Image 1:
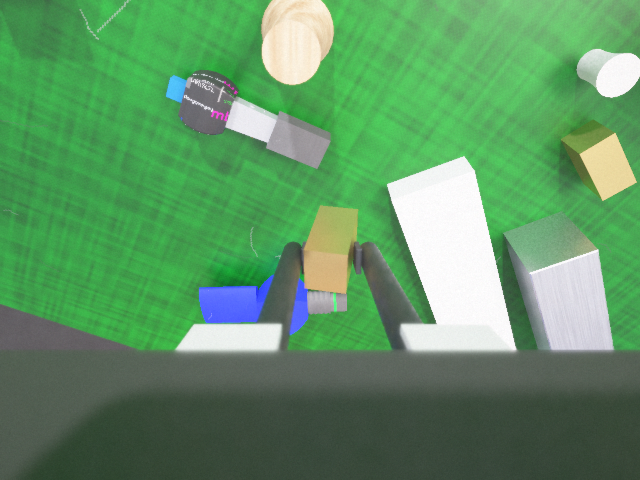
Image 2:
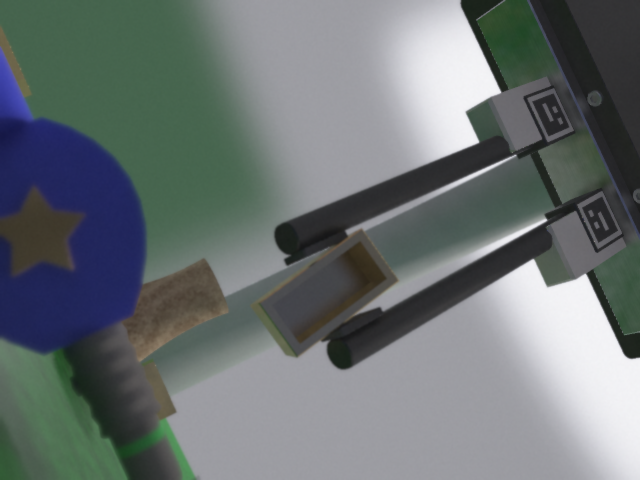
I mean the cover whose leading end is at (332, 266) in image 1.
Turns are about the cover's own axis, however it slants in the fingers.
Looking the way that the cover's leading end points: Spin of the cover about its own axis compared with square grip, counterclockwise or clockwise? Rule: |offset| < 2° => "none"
Clockwise
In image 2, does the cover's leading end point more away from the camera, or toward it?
Toward
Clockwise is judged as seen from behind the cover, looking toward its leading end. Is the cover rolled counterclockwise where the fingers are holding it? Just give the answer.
No
